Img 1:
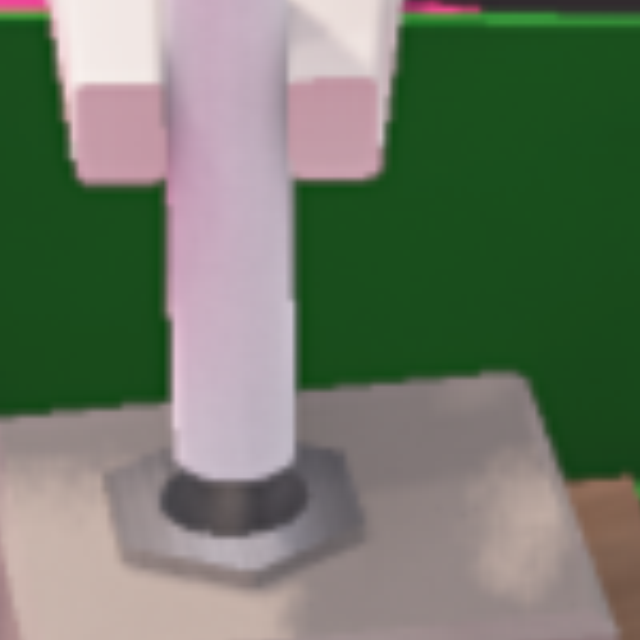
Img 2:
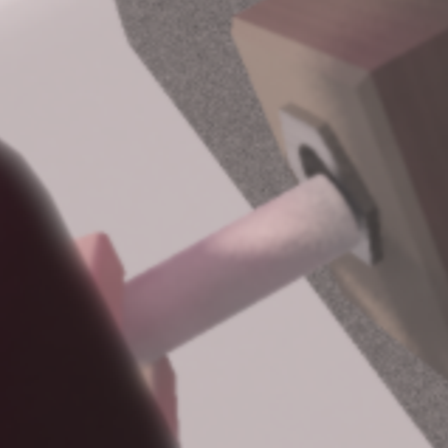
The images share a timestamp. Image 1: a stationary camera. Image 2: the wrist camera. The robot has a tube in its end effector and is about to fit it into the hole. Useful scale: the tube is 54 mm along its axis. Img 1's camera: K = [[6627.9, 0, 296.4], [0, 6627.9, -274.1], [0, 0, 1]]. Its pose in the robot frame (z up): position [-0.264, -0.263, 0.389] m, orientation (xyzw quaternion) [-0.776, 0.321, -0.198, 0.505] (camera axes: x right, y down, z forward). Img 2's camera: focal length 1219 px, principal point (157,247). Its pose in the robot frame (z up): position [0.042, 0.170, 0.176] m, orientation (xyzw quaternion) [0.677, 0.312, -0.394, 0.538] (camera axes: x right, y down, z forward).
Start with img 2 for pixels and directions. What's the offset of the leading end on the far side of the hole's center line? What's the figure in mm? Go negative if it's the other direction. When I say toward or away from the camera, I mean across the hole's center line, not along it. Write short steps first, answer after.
Img 2: leading end at (337,210), hole at (324,187)
Img 1: leading end at (235,450), hole at (233,497)
Let g be the gap along the axis, d the offset away from img 2's camera, and s the offset downward in img 2
s ≈ 2.9 mm
In img 2 it looks 0.0 mm out along the axis: 0.97 g + 0.25 d = 0.0
In img 1 it looks 3.4 mm out along the axis: 0.86 g - 0.43 d + 0.28 s = 3.4
Solving: g = 1.0 mm, d = -4.0 mm
Final answer: -4.0
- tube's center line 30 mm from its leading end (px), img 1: (226,84)
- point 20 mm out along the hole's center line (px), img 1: (227,254)
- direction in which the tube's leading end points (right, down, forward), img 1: [0.02, 0.91, 0.41]
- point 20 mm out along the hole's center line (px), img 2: (168,274)
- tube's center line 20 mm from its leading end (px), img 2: (177,300)
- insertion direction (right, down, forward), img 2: [0.87, -0.48, 0.11]
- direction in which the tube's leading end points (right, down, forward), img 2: [0.87, -0.48, 0.11]
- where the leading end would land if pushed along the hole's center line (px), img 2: (346,205)
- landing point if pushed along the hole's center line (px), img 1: (235,462)
